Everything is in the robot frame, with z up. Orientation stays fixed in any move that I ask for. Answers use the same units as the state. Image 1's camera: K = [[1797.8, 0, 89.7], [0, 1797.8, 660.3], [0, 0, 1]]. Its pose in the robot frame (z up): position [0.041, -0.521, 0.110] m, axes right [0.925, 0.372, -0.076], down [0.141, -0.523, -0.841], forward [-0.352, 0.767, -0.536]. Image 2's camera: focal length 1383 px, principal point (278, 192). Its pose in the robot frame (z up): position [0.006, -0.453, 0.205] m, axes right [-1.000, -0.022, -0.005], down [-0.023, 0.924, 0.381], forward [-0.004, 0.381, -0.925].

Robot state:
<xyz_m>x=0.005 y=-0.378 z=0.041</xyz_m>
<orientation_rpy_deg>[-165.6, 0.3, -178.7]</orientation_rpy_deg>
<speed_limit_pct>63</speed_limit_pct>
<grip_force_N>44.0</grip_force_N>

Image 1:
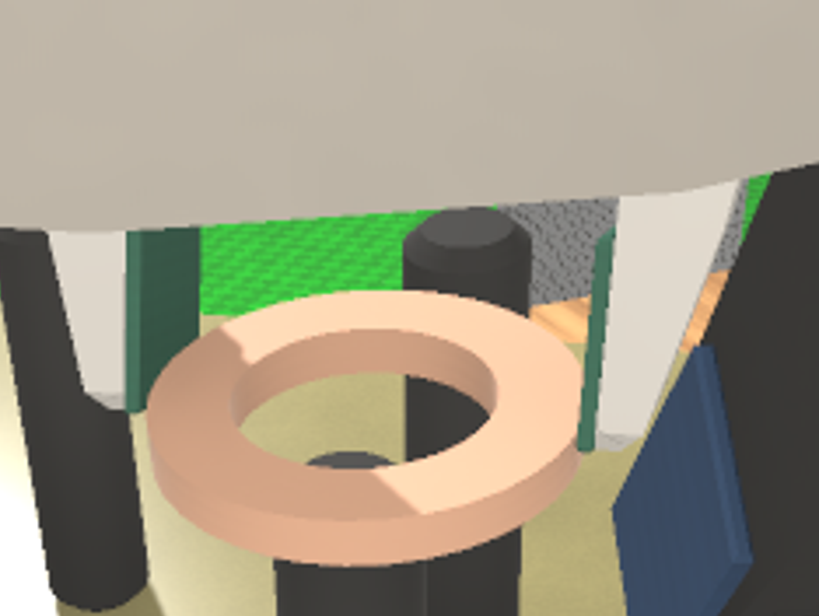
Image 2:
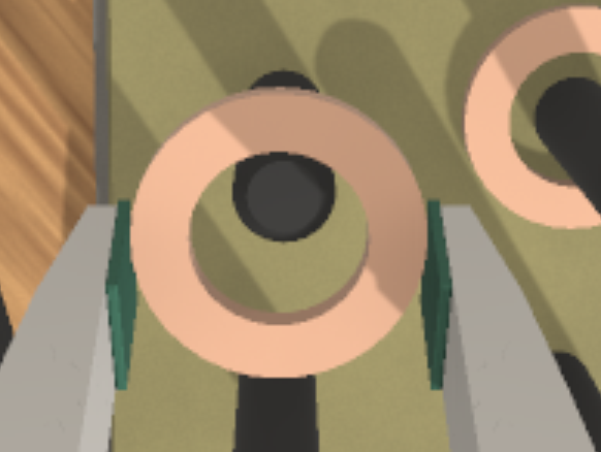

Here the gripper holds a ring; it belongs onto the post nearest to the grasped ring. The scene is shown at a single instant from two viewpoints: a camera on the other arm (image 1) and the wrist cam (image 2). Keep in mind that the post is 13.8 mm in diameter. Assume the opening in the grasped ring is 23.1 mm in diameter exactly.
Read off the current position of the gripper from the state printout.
x=0.005 y=-0.378 z=0.041
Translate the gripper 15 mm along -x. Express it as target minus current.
x=-0.015 y=0.000 z=0.000
